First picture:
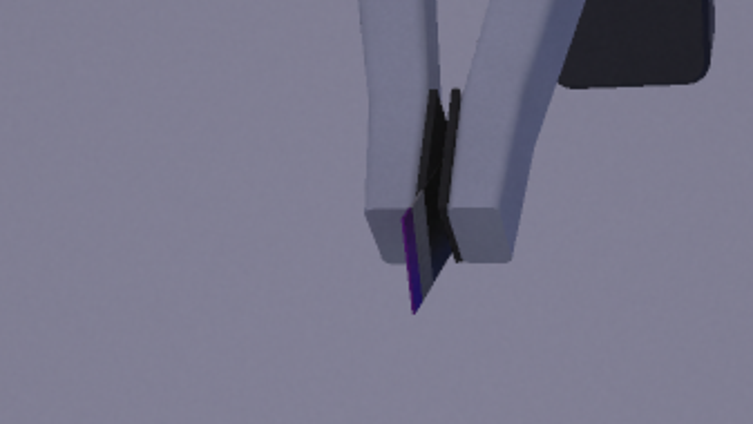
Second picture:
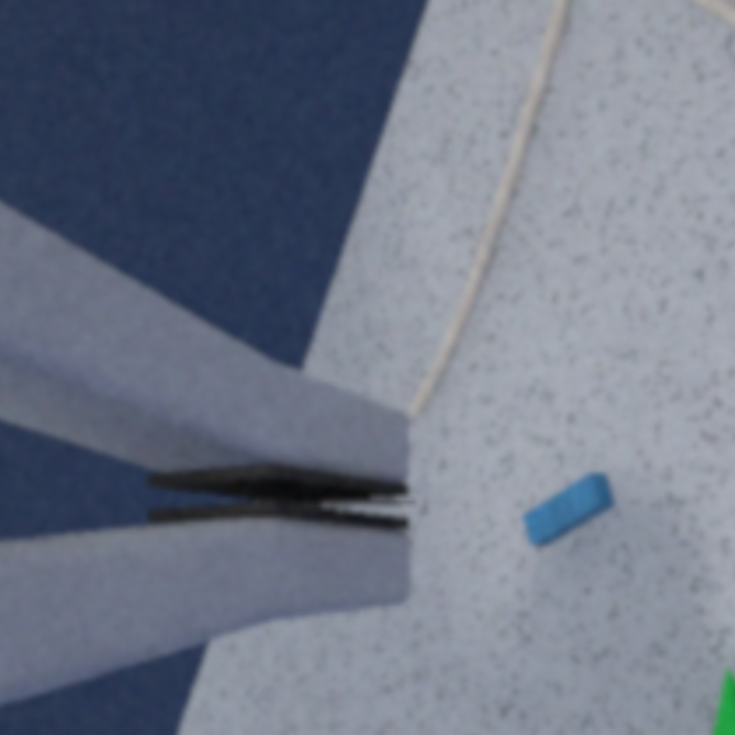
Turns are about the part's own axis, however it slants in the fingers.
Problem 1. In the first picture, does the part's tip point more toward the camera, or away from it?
Toward
